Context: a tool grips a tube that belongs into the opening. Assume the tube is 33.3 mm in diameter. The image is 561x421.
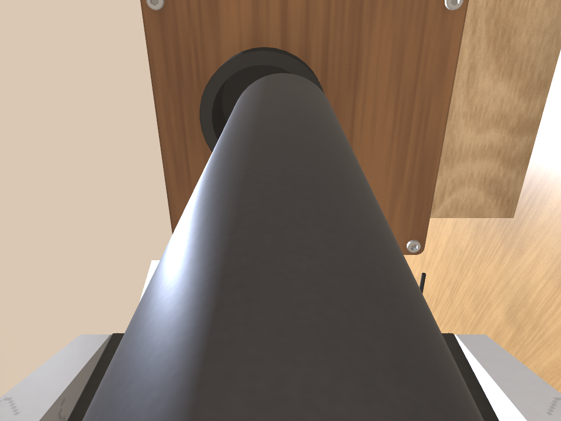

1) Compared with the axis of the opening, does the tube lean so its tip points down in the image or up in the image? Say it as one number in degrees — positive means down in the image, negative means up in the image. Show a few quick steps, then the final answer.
Tip at [283, 126]
50 mm back along its center line: [283, 186]
If it were straight, that would be at [283, 186]
The difference has a component of 0.0 px down in the image
At about 4.25 px/mm, that's 0.0 / 4.25 = 0.0 mm
Its rear end leans asin(0.0 / 50) = 0° that way
Answer: 0
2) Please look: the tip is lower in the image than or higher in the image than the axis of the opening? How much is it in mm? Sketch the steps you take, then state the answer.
Tip at [283, 126], opening at [264, 119]
Gap along the axis ≈ 8.0 mm
Pushed straight in, it lands at [283, 120]
Its miss has a component of 0.2 px down in the image
Scale that way ≈ 2.89 px/mm
Offset = 0.2 / 2.89 = 0.1 mm
Answer: 0.1 mm lower
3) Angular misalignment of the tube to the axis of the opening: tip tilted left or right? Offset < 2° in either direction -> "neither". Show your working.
Tip at [283, 126]
50 mm back along its center line: [283, 186]
If it were straight, that would be at [283, 186]
The difference has a component of 0.0 px left
At about 4.61 px/mm, that's 0.0 / 4.61 = 0.0 mm
Its rear end leans asin(0.0 / 50) = 0° that way
Answer: neither
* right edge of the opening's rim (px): [316, 119]
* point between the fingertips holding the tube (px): [283, 356]
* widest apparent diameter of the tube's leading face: 102 px
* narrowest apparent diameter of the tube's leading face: 100 px
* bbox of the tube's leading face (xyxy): [232, 73, 333, 173]
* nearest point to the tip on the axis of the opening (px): [263, 126]
